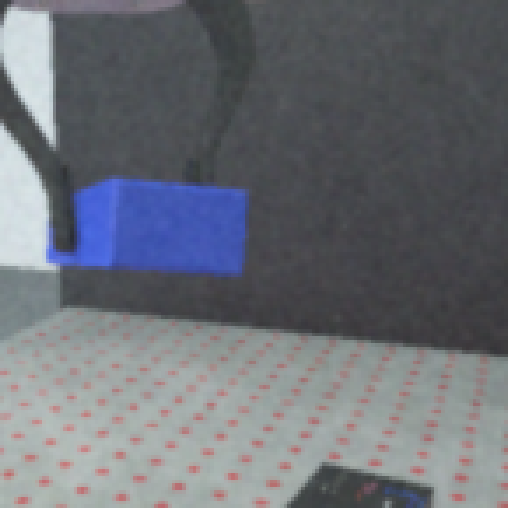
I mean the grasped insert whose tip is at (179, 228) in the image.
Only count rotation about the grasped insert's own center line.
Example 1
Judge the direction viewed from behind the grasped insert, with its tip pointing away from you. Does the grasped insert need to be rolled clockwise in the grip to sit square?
yes

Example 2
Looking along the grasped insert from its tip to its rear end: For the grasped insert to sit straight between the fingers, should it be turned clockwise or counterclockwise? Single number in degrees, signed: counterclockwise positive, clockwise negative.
8

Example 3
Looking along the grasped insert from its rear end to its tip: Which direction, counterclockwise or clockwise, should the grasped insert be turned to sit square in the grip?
clockwise

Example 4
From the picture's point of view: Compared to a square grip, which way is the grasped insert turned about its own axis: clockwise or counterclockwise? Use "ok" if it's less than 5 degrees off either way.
clockwise
